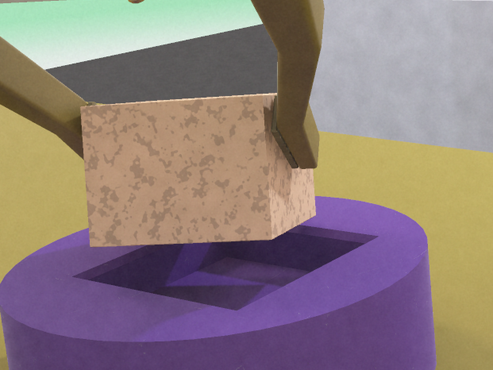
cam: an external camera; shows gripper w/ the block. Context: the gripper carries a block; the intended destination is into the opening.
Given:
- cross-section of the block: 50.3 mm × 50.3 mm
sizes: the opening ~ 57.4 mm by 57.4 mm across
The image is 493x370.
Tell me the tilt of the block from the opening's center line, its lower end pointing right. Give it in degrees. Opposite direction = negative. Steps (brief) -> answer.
Lower end at (209, 230)
30 mm back along its center line: (202, 125)
If it were straight, that would be at (198, 128)
The difference has a component of 4.7 px right
At about 3.59 px/mm, that's 4.7 / 3.59 = 1.3 mm
Its top leans asin(1.3 / 30) = 2° that way, so its lower end points left
Answer: -2
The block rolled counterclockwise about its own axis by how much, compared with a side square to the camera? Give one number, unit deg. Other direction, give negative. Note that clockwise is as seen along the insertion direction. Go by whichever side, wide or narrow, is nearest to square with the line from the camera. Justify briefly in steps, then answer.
Across its lower end, its midline runs from (126, 234) to (295, 226)
Square to the camera, that would run from (119, 238) to (298, 223)
So it's rolled about 19° clockwise
Answer: -19
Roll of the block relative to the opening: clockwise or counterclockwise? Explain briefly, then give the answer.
Across its lower end, its midline runs from (126, 234) to (295, 226)
Matched to the opening, that would run from (148, 228) to (276, 232)
So it's rolled about 26° counterclockwise
Answer: Counterclockwise
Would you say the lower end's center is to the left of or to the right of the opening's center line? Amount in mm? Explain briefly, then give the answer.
Lower end at (209, 230), opening at (228, 256)
Gap along the axis ≈ 6.7 mm
Pushed straight in, it lands at (212, 253)
Its miss has a component of 15.6 px left
Scale that way ≈ 3.56 px/mm
Offset = 15.6 / 3.56 = 4.4 mm
Answer: Left, 4.4 mm
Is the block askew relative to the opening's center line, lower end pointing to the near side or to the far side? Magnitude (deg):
Near side, 10°
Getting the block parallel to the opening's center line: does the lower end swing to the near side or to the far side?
Far side
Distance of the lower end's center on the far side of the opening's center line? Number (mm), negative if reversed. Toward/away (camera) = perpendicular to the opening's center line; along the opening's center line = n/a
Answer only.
4.6
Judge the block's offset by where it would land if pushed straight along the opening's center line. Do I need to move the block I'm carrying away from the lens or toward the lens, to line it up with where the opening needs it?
I need to move it toward the lens.
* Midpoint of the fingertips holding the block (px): (207, 153)
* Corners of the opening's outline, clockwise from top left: (81, 275), (222, 216), (369, 237), (236, 306)
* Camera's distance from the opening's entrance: 33.7 cm
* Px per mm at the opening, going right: 3.6
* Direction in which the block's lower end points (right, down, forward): [0.06, 1.00, 0.02]
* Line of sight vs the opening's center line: 72°
